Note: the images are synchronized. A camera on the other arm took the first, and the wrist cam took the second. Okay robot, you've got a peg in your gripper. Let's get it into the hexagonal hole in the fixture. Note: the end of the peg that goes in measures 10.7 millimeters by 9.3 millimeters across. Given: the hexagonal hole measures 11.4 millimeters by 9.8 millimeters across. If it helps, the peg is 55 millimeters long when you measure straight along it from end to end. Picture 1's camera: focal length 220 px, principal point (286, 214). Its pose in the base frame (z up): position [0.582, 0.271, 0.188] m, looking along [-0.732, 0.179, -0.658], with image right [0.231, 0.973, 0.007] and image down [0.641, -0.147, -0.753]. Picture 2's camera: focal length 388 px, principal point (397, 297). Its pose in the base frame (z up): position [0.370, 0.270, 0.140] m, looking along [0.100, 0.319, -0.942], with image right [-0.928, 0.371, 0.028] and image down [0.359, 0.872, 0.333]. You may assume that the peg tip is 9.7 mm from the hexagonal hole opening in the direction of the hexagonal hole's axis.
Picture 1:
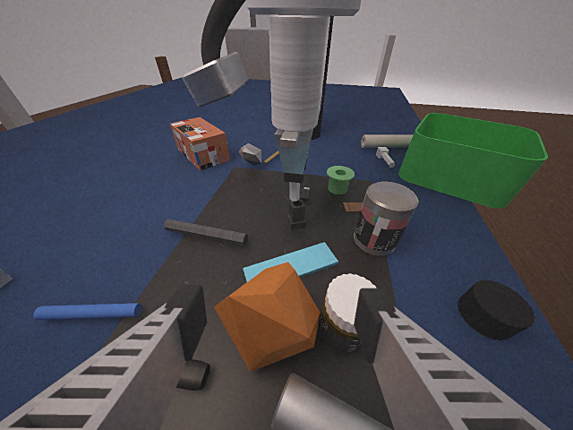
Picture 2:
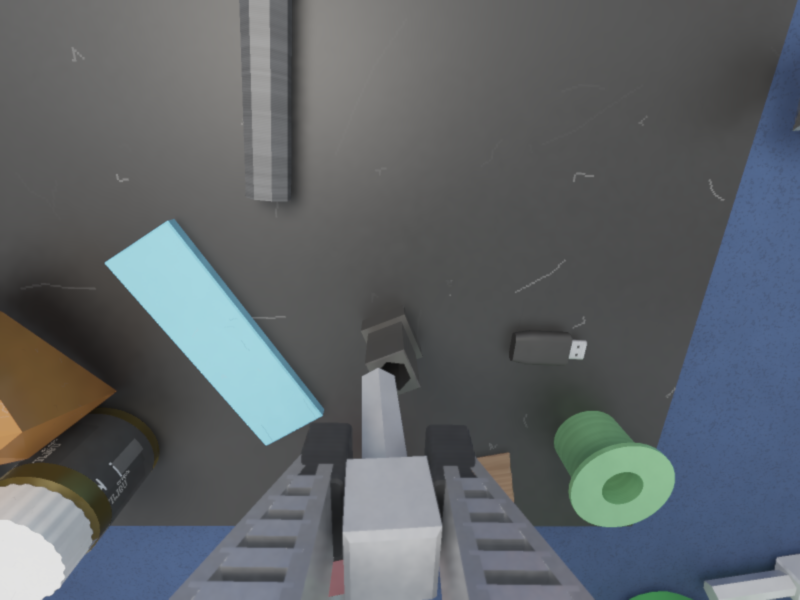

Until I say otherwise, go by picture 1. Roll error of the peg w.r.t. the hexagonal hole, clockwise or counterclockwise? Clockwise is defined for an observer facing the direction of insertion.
Clockwise
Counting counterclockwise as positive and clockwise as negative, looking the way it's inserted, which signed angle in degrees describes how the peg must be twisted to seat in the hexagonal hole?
23°
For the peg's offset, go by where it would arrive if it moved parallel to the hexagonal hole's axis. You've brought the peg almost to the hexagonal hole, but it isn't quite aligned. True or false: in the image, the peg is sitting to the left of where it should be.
True
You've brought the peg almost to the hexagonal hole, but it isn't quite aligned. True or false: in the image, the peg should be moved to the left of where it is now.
False
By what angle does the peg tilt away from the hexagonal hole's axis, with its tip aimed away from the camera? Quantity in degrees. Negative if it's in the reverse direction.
-4
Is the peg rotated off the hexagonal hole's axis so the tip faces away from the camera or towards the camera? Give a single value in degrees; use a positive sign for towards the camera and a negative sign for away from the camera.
4
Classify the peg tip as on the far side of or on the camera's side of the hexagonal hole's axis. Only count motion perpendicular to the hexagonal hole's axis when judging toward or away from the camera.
Camera's side
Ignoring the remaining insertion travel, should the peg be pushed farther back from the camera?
Yes.
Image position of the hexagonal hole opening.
(297, 203)
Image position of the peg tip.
(294, 198)
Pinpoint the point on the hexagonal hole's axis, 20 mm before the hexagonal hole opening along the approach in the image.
(298, 188)
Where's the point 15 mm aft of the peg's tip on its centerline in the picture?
(294, 186)
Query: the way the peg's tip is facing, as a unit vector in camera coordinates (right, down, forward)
[0.01, 0.79, 0.61]
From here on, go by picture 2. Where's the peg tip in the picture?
(378, 384)
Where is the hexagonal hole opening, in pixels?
(393, 376)
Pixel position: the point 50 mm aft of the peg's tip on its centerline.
(390, 540)
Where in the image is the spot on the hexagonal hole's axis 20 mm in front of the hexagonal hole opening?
(394, 415)
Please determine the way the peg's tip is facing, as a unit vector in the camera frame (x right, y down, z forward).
[-0.09, -0.31, 0.95]
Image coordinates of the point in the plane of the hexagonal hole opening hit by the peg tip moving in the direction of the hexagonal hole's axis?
(378, 367)
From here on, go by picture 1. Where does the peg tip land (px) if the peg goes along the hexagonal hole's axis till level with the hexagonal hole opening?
(294, 205)
